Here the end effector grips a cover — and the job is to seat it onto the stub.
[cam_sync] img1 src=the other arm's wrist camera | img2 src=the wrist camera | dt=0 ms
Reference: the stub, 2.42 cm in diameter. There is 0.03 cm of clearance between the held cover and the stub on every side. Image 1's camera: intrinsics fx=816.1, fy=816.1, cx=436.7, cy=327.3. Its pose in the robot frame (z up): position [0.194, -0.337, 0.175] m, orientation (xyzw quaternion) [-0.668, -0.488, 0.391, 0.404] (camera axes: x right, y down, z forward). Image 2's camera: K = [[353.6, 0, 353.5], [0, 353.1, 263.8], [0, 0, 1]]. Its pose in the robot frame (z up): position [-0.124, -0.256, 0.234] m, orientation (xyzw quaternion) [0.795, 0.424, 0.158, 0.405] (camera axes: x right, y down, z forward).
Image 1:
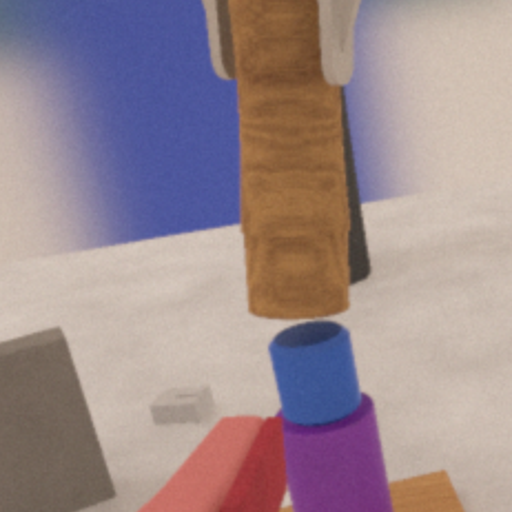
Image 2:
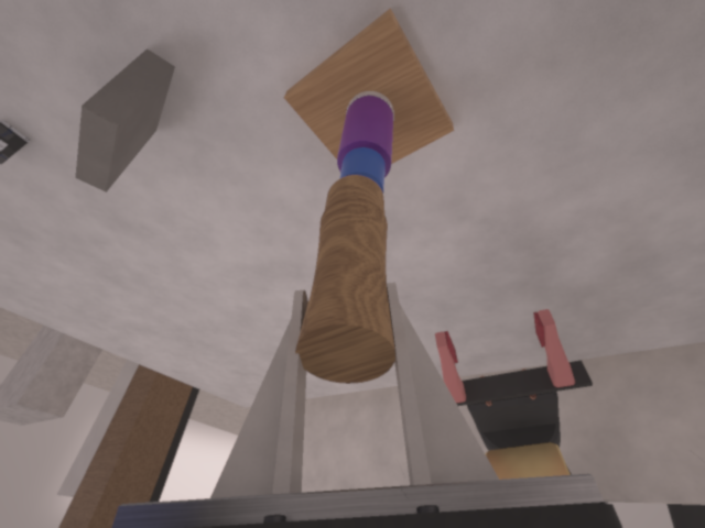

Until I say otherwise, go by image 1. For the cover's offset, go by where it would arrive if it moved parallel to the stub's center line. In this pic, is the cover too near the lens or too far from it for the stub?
Too far
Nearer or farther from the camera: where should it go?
nearer
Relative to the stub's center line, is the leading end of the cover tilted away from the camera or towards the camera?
Towards
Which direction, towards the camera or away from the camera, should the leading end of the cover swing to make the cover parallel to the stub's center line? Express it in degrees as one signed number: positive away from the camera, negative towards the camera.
6.5
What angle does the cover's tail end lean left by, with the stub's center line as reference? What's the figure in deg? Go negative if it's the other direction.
-8.6
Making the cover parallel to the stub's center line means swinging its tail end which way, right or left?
Left
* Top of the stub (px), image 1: (307, 333)
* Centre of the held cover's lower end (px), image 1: (299, 308)
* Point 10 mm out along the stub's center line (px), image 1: (301, 301)
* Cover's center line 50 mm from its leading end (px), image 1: (291, 132)
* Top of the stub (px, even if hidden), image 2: (360, 193)
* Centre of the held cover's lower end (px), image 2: (355, 201)
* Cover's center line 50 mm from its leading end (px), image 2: (351, 265)
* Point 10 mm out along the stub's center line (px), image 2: (358, 206)
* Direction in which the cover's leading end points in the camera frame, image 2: [0.04, -0.65, 0.75]
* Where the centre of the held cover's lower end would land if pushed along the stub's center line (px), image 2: (356, 191)
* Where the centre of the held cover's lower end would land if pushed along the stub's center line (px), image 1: (304, 331)
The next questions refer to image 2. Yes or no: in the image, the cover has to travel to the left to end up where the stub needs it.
No
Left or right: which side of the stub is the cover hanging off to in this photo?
left
